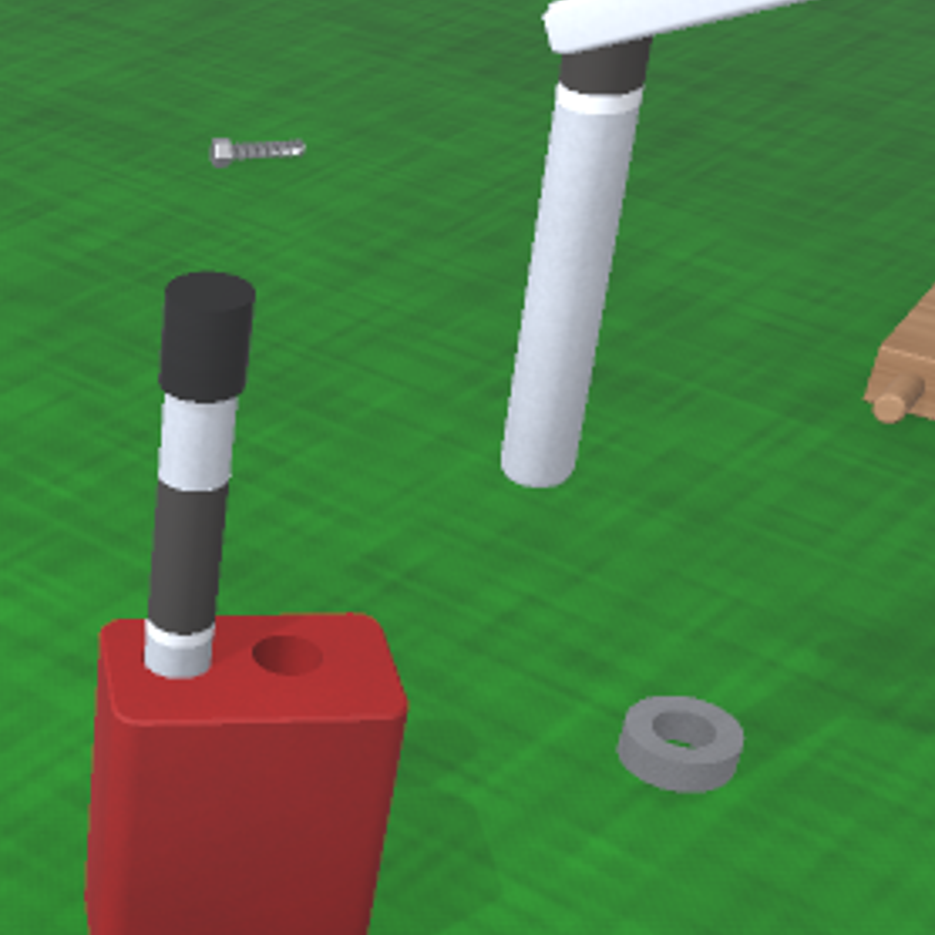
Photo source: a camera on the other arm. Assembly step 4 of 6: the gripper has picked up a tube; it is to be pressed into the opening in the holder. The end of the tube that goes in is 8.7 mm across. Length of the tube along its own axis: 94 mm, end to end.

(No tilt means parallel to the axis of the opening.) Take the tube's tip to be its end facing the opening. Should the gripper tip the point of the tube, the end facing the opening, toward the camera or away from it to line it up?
Toward the camera
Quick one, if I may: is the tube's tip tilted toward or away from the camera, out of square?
Away
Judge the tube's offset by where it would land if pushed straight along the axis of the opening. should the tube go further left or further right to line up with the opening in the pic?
further left
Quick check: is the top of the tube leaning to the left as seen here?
Yes.
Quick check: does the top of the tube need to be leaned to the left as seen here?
No.
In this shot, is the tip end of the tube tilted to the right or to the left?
It's tilted to the right.
